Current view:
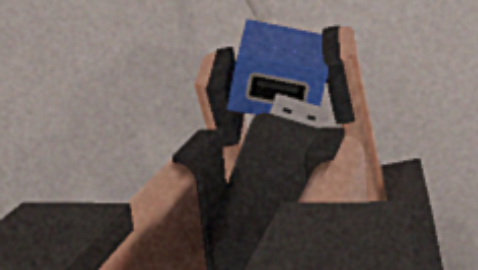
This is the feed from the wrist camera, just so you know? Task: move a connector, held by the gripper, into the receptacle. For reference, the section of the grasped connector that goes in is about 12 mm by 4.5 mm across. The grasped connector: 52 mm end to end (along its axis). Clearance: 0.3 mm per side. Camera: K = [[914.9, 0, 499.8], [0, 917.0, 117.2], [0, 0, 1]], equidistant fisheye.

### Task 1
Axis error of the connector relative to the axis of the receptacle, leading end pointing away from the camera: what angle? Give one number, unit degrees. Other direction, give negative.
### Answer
-13

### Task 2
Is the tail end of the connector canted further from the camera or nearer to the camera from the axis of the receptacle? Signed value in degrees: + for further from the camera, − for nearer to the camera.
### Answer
13

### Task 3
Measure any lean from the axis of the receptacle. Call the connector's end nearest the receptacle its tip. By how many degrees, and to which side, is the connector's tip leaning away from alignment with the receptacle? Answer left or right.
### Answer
9 degrees, right

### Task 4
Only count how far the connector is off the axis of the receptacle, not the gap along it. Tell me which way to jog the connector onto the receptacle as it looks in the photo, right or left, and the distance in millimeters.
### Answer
Left, 5.3 millimeters

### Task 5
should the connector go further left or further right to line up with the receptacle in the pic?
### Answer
further left

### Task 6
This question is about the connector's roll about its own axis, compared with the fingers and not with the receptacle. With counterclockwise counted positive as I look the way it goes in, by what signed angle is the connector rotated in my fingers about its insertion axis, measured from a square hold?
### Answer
-20°

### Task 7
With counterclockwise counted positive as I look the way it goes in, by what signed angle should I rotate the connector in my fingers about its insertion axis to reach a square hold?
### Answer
20°

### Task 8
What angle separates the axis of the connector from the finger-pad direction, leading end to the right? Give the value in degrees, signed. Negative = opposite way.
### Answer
0

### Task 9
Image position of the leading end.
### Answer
(300, 109)

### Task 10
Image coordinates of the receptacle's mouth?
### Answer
(277, 90)

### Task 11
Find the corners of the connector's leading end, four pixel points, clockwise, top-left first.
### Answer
(276, 93), (330, 109), (324, 126), (272, 110)

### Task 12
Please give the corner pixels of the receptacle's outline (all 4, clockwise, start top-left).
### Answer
(252, 75), (306, 85), (301, 106), (248, 96)

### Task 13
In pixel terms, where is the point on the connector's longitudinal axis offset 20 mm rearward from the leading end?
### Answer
(285, 159)

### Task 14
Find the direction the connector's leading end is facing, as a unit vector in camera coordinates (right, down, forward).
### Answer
[-0.04, -0.50, 0.87]

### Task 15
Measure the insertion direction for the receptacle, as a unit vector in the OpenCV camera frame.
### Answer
[-0.22, -0.30, 0.93]

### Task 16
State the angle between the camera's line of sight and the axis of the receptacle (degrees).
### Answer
16

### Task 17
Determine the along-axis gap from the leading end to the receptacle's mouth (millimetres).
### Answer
12.2

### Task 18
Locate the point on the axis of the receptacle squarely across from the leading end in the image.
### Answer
(276, 106)

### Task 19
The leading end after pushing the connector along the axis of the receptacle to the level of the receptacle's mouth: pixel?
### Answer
(300, 94)

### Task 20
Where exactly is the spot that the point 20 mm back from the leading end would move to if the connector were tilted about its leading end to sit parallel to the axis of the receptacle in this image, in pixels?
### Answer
(302, 139)
